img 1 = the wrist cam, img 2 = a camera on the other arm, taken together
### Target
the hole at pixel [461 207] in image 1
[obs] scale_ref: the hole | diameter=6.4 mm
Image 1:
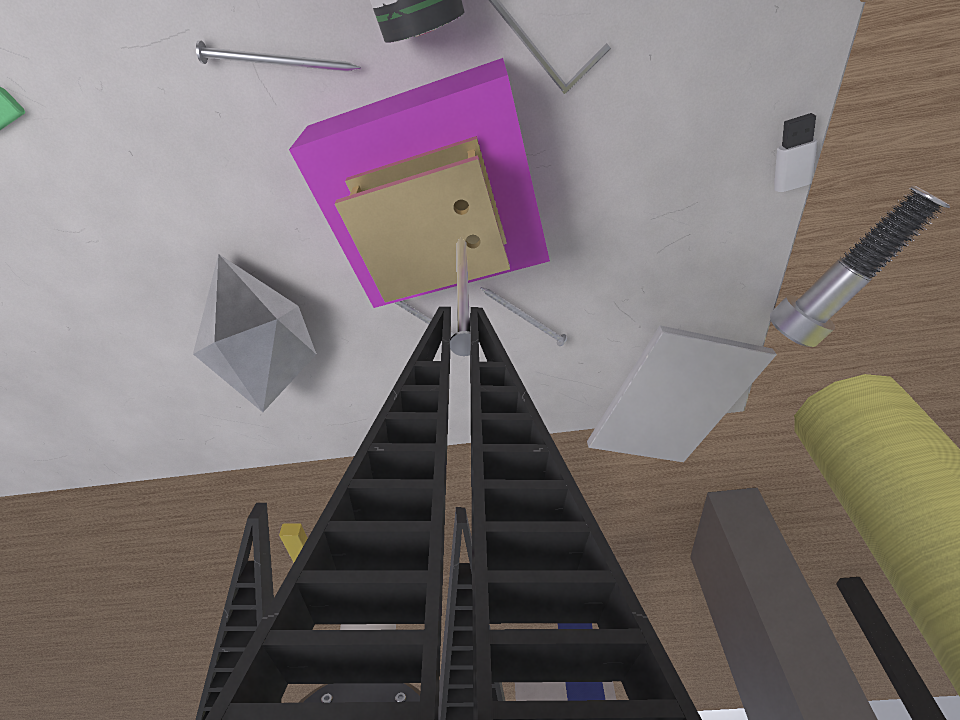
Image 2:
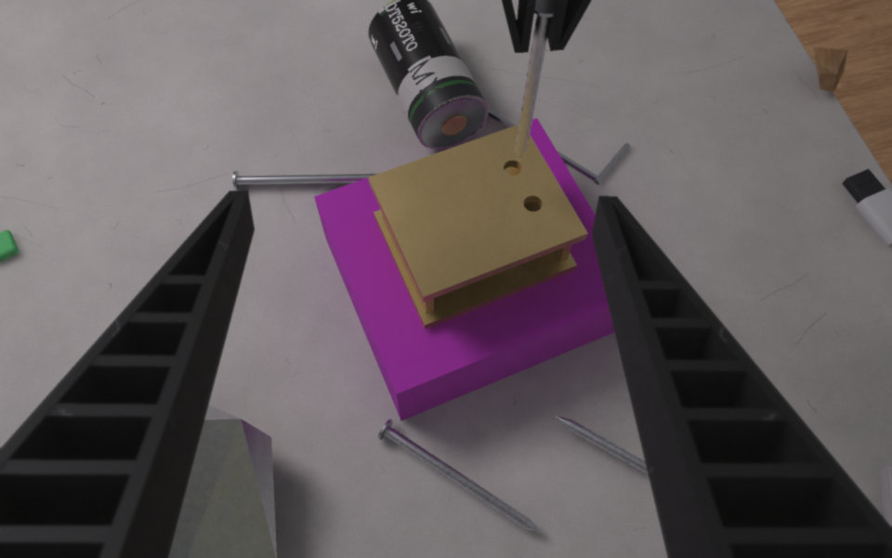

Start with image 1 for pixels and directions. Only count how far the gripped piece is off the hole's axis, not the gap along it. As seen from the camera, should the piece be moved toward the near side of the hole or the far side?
near

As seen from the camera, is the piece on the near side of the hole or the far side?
far

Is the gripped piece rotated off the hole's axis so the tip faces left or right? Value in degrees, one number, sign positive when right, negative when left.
-1
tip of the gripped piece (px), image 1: x=461, y=237
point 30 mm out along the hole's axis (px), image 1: x=460, y=243
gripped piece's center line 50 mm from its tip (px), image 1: x=463, y=311
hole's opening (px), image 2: x=512, y=167
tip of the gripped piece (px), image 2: x=518, y=160
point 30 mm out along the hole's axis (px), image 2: x=520, y=112
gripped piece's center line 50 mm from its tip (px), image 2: x=538, y=49
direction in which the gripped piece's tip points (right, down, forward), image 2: [-0.02, 0.46, 0.89]
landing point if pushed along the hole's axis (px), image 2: x=515, y=183
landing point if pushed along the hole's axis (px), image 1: x=461, y=221

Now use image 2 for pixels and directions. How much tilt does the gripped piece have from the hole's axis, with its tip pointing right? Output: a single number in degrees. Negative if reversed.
-1
